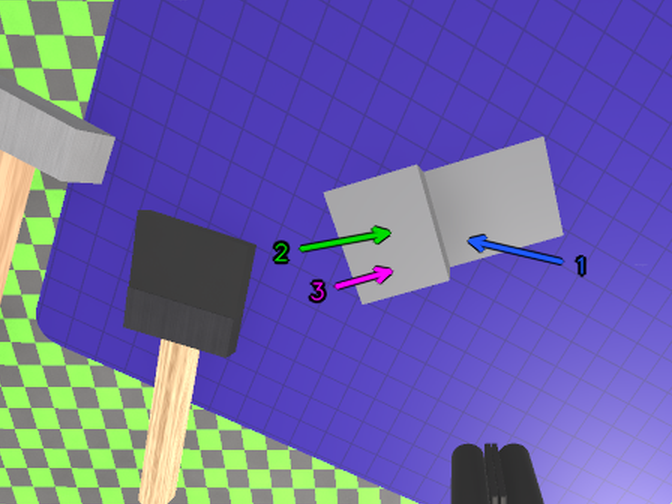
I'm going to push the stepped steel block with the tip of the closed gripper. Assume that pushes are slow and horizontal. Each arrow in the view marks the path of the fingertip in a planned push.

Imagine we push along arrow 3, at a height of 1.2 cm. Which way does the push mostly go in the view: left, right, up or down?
right

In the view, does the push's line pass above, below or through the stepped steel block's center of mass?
Below it

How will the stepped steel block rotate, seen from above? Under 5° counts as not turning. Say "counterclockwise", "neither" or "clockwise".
counterclockwise
